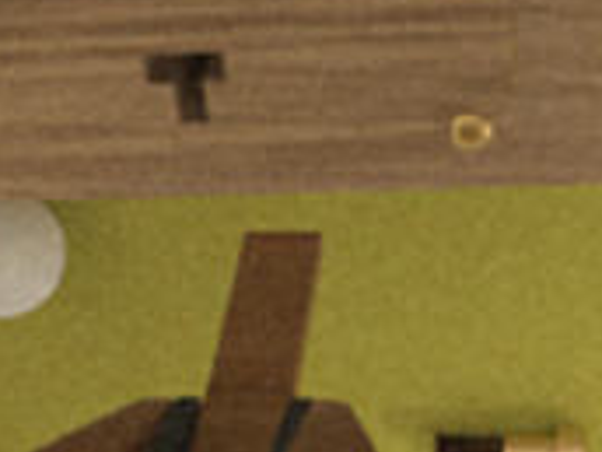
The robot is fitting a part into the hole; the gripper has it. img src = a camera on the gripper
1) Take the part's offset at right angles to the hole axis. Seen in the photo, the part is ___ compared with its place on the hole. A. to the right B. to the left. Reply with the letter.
A
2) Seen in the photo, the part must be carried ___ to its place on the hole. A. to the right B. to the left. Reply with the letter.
B
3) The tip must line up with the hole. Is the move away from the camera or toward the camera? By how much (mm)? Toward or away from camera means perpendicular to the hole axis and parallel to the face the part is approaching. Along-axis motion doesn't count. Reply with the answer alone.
3.3 mm toward
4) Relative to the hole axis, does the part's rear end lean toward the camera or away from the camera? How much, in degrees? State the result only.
1° away
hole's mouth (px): (188, 88)
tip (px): (286, 262)
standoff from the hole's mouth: 24.3 mm
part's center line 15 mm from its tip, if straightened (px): (270, 347)
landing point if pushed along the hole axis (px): (309, 144)
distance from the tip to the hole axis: 15.7 mm
